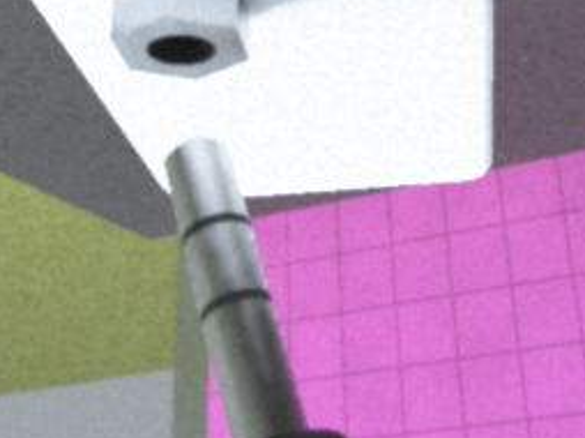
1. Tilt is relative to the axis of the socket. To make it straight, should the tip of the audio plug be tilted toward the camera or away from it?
The tip should be tilted 12° toward the camera.
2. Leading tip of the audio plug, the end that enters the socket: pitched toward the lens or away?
Away
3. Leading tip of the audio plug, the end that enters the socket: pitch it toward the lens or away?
Toward the lens
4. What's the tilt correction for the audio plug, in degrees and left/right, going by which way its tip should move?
14° right
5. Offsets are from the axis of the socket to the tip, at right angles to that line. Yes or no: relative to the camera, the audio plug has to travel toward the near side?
Yes
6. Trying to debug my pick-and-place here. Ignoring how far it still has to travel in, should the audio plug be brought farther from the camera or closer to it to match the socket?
Closer
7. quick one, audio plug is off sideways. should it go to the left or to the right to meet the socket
to the left
